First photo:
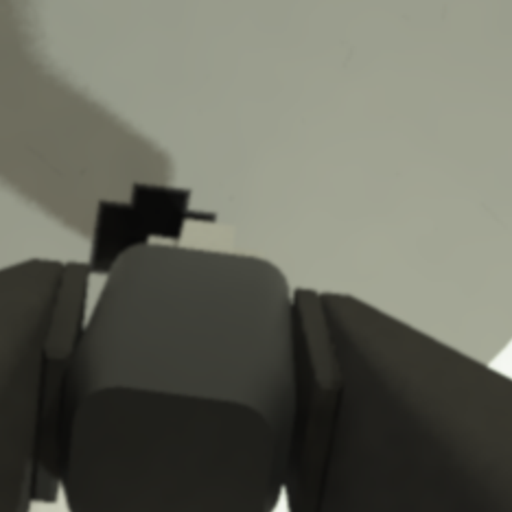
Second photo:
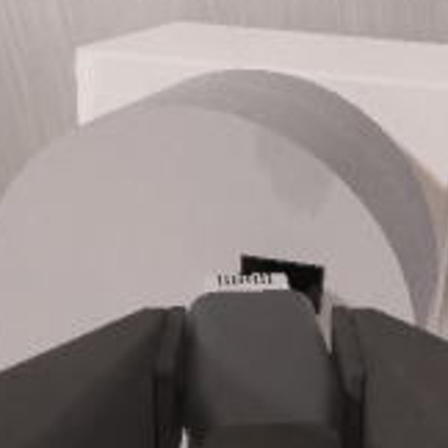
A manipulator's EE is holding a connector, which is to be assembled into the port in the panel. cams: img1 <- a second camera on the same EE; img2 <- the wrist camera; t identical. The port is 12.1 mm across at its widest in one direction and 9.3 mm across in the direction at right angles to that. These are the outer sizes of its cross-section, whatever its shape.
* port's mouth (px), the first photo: (152, 242)
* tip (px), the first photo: (203, 274)
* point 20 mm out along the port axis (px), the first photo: (204, 304)
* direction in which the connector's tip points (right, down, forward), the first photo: [0.06, -0.33, 0.94]
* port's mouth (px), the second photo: (280, 285)
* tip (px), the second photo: (244, 296)
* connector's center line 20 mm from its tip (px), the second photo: (253, 356)
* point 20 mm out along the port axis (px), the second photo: (245, 338)
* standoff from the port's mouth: 7.8 mm
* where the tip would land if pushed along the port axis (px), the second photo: (258, 277)
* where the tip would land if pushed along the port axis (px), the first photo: (183, 252)
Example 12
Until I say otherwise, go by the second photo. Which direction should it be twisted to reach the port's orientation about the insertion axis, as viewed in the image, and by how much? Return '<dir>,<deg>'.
clockwise,4
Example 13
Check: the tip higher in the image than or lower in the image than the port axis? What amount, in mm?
0.9 mm higher
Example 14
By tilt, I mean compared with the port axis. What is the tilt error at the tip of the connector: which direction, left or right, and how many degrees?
Left, 19°
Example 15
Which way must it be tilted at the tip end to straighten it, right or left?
right
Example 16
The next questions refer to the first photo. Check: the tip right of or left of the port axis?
right
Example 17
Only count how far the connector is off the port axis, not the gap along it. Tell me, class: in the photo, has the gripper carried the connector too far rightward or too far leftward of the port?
It has carried it too far rightward.
